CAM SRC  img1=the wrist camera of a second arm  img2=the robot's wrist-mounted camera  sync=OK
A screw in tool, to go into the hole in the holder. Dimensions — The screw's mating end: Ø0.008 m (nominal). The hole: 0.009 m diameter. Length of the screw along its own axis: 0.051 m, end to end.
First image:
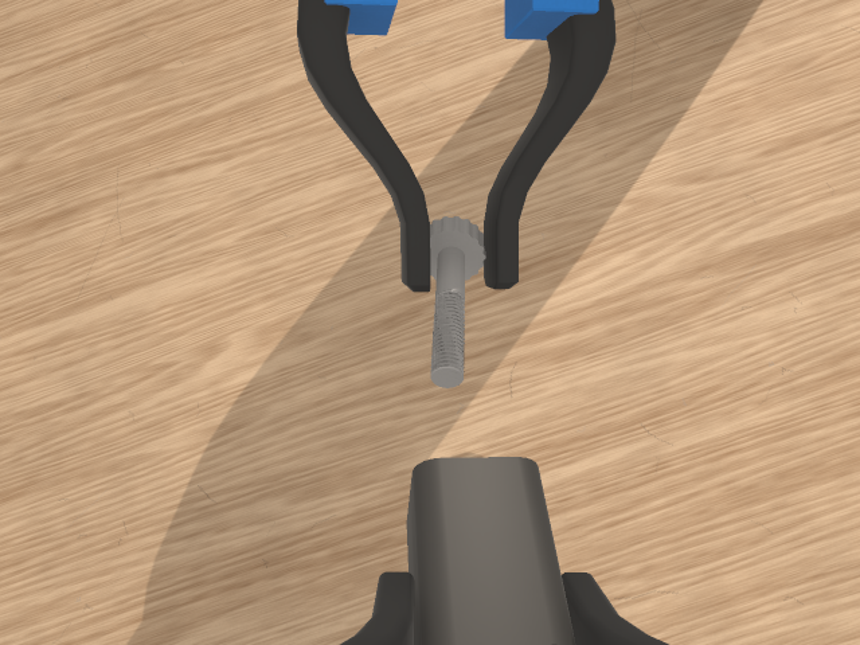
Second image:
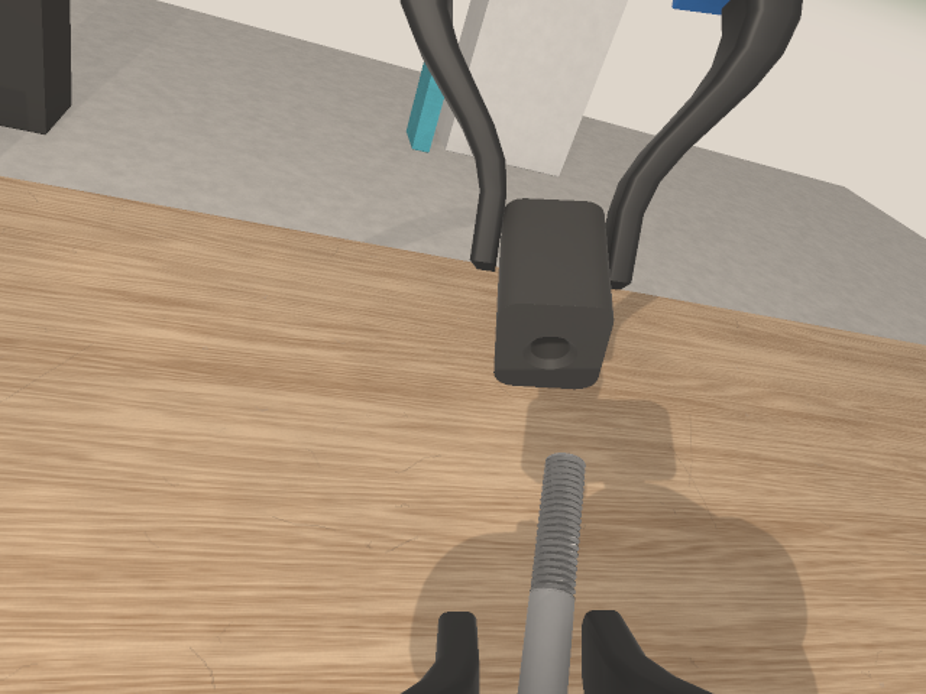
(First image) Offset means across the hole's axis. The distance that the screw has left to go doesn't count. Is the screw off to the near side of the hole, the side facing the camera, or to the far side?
near
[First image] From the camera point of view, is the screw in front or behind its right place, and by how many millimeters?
In front, 4.2 mm
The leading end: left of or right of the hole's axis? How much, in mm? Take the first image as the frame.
1.5 mm left
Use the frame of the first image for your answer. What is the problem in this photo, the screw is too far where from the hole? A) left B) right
A
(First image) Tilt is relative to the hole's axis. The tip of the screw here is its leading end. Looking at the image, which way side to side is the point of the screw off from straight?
Left
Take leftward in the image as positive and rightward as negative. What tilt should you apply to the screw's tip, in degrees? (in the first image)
-6.3°
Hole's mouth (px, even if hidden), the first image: [468, 501]
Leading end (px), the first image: [447, 378]
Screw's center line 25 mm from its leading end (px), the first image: [449, 304]
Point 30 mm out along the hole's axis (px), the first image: [454, 386]
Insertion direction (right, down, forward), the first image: [0.06, 0.72, -0.70]
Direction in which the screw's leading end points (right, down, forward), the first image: [-0.05, 0.71, -0.70]
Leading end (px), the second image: [565, 462]
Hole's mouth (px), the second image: [550, 353]
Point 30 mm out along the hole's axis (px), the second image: [551, 474]
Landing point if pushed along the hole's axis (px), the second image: [562, 343]
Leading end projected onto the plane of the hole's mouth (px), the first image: [459, 491]
